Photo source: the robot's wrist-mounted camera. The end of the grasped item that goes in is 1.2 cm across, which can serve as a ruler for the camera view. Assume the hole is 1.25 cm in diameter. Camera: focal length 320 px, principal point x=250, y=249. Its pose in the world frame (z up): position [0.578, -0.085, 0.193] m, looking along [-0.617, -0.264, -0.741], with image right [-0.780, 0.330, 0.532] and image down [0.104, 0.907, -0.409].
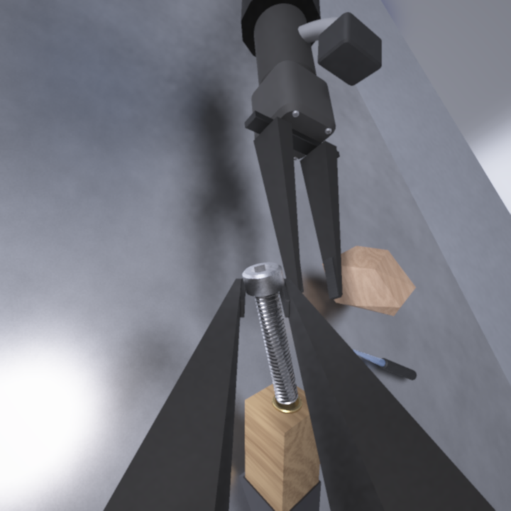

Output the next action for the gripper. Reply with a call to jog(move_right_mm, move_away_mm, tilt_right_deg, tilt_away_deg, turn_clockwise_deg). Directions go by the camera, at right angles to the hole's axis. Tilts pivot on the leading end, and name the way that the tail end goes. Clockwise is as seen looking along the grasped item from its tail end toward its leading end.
jog(0.0, 0.0, 11, 3, 0)
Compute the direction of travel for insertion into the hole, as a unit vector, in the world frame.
[-0.05, 0.82, -0.58]
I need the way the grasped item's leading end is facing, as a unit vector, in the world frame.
[-0.21, 0.86, -0.47]
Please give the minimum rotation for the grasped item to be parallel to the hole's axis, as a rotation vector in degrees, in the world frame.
[-6, -6, -8]
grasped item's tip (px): x=287, y=396
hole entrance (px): x=287, y=400
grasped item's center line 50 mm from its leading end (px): x=269, y=310
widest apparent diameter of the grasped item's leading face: 22 px
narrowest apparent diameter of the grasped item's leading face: 16 px
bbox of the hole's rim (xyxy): [275, 392, 299, 409]
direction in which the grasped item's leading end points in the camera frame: [0.20, 0.95, 0.25]
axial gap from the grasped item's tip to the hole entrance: 2 mm
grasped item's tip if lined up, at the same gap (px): x=287, y=396
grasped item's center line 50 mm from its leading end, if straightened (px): x=290, y=307
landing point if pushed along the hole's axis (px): x=287, y=400
